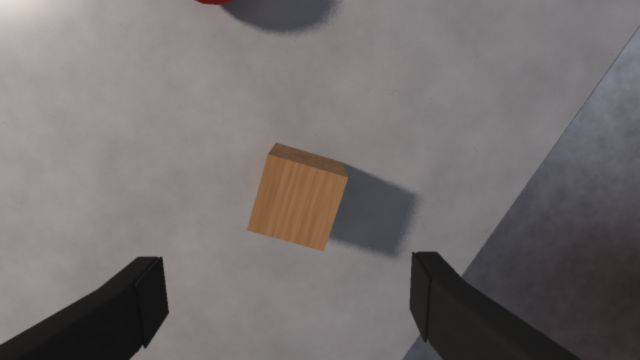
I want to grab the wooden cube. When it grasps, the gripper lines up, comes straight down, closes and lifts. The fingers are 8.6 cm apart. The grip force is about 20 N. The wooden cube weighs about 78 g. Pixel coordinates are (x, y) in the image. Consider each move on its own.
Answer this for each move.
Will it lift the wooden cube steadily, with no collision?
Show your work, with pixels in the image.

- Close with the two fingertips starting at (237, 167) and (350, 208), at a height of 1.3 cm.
Way in: clear.
The fingers overlap it by 3.7 cm from their tips.
Width at the pads: 5.1 cm
Once gripped, the pads press on it head-on.
Weight: about 78 g
Center of mass: (298, 193), 0.1 cm horizontally from the middle of where it's gripped
The pads can hold that.
Answer: Yes

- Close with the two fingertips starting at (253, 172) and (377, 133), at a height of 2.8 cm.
Way in: clear.
The fingers overlap it by 2.3 cm from their tips.
They meet a corner or a slope.
That's too steep for friction to hold.
Answer: No

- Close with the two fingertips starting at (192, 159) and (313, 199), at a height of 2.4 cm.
Way in: a finger hits the wooden cube at (319, 195).
Answer: No
